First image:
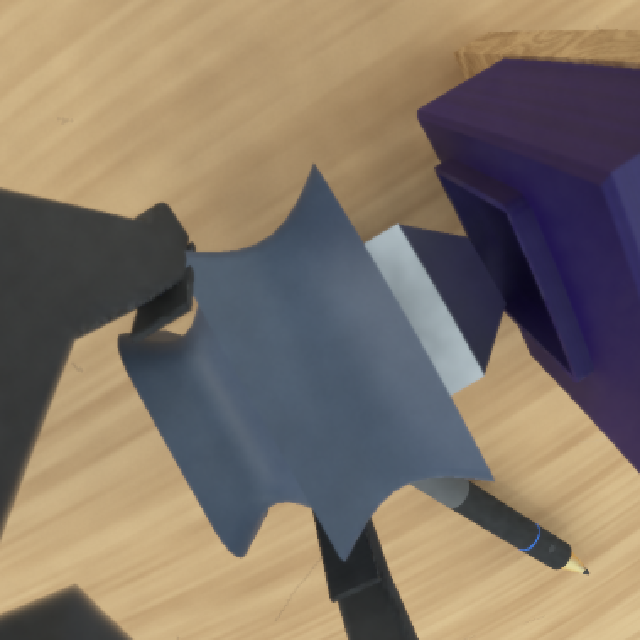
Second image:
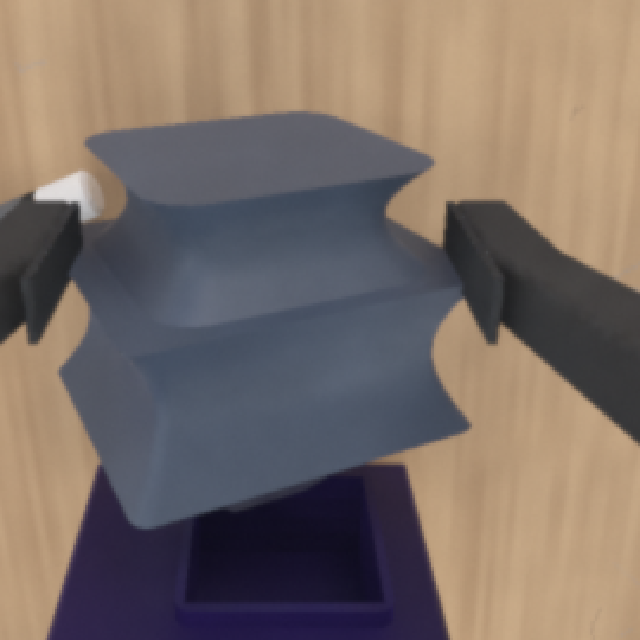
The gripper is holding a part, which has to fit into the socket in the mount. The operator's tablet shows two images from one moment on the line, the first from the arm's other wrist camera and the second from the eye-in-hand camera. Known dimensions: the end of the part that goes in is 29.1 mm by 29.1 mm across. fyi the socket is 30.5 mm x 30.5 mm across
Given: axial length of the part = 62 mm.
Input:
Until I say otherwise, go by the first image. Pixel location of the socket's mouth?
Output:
(504, 268)
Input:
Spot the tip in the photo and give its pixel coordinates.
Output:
(481, 272)
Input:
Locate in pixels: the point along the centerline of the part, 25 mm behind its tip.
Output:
(367, 340)
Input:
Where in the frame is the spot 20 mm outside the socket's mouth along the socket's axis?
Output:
(403, 329)
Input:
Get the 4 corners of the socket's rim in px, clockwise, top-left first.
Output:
(437, 173), (506, 212), (573, 376), (502, 307)
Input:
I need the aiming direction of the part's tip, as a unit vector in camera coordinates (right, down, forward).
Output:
[0.84, -0.51, -0.19]
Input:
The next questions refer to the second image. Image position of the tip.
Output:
(253, 478)
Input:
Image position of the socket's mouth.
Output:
(282, 533)
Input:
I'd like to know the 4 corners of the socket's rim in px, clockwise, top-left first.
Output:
(198, 476), (363, 476), (385, 603), (183, 603)
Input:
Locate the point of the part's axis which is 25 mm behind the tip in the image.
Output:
(253, 357)
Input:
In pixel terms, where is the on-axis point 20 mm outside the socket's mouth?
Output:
(283, 433)
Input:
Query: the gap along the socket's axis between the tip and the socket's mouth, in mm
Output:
1.4
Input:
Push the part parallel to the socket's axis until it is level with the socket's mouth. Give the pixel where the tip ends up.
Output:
(253, 485)
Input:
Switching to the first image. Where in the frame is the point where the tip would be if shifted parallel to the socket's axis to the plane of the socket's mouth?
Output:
(487, 268)
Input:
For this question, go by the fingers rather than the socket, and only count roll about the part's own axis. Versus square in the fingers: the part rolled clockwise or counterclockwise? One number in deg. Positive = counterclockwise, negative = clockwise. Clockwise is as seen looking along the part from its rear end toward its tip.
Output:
25
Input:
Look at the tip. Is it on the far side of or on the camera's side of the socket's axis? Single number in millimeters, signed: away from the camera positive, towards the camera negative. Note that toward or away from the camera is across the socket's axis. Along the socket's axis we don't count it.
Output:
13.6
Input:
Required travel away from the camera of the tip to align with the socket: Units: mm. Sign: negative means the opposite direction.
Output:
-13.6
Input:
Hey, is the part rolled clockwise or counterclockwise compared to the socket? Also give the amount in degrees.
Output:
25 degrees counterclockwise
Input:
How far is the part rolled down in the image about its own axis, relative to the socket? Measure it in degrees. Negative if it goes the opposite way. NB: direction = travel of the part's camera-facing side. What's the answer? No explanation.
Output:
-25
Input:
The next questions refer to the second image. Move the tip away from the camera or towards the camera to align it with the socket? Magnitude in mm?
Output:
12.7 mm towards
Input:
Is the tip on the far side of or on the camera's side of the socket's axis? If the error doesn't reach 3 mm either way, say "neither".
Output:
far side
